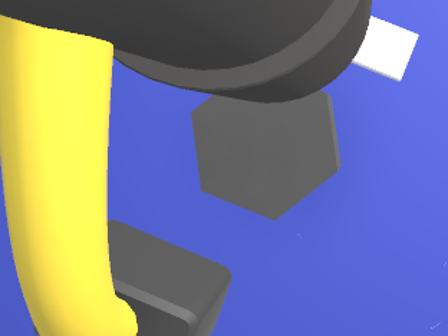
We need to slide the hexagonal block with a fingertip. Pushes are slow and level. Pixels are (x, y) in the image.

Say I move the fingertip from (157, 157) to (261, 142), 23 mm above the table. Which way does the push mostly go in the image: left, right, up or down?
right

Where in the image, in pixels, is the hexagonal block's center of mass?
(270, 140)

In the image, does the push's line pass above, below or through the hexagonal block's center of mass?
Through it

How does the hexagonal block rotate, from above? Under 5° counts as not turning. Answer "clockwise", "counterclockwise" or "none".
none
